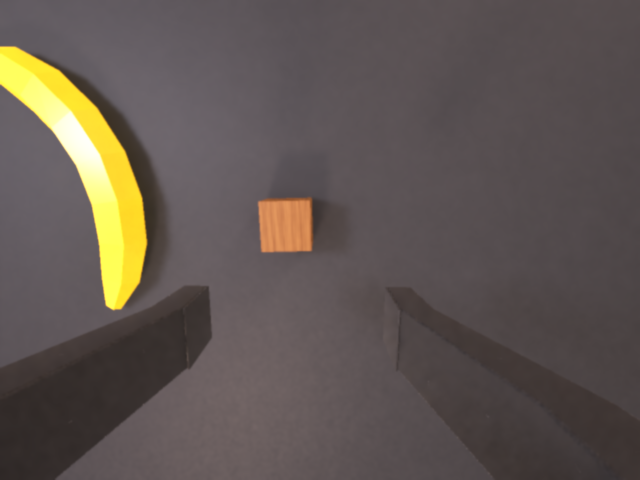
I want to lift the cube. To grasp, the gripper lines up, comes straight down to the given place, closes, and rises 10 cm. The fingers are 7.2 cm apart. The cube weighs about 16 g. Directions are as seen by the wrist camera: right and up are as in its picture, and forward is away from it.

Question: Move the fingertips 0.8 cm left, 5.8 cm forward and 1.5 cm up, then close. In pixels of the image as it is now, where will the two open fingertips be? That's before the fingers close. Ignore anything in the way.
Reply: (230, 265) and (351, 266)

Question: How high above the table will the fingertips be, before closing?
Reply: 3.0 cm

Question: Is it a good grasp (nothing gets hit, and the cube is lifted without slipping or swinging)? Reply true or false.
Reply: false

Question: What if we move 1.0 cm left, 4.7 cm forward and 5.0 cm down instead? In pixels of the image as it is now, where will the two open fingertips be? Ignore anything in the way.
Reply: (221, 381) and (349, 382)

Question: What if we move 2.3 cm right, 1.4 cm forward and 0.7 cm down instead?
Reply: (270, 320) and (427, 321)
